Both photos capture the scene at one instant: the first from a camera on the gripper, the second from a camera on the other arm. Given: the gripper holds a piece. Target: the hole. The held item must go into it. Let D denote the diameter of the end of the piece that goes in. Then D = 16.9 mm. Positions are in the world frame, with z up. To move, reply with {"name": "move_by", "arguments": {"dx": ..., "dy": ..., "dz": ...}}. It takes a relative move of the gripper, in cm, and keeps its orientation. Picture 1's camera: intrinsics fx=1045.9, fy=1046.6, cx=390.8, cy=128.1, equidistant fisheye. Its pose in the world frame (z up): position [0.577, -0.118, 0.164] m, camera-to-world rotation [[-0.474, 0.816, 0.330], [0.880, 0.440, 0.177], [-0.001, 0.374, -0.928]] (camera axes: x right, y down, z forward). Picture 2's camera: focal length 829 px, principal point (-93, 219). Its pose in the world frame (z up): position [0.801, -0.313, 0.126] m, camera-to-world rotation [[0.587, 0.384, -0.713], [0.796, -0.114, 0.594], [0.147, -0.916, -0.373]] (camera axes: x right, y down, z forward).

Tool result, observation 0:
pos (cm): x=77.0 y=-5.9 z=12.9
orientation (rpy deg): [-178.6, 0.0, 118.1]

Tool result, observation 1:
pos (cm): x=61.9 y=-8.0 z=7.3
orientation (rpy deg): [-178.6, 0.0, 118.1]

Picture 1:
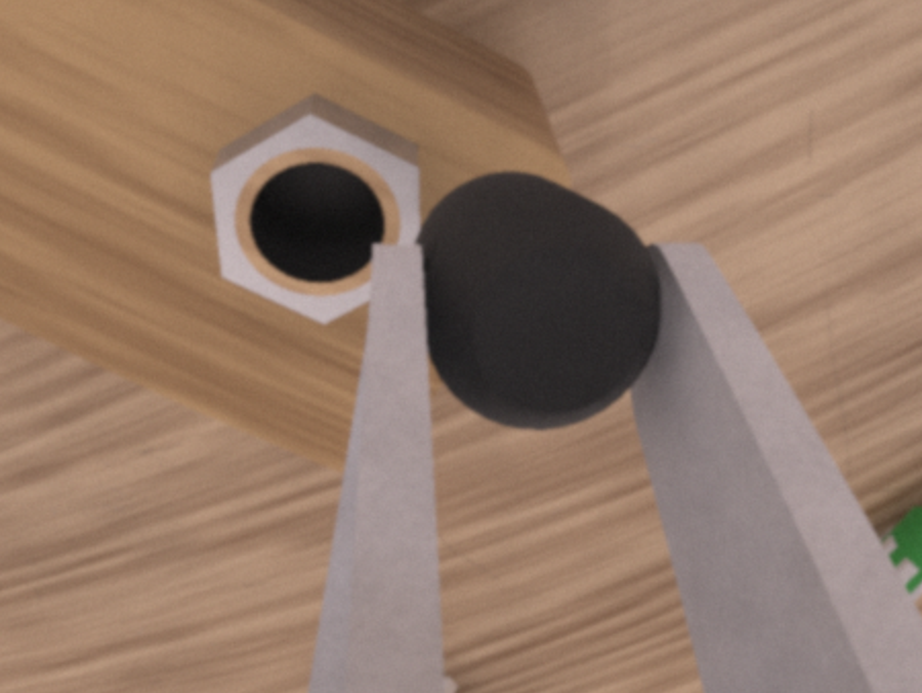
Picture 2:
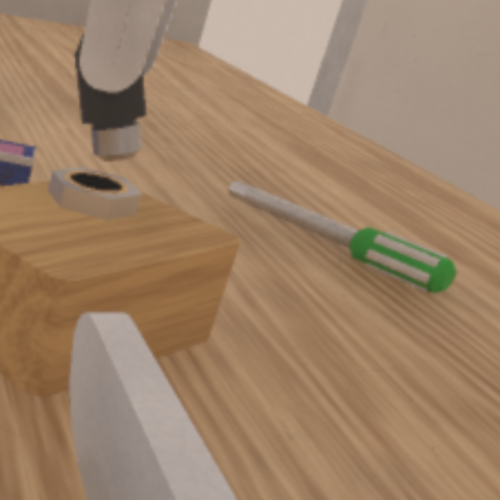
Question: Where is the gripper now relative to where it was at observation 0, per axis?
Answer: x=-15.1 y=-2.1 z=-5.6
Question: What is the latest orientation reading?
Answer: [-178.6, 0.0, 118.1]
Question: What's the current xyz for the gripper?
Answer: x=61.9 y=-8.0 z=7.3
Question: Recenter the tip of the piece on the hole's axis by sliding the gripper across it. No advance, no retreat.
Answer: {"name": "move_by", "arguments": {"dx": 0.9, "dy": -2.1, "dz": 0.0}}
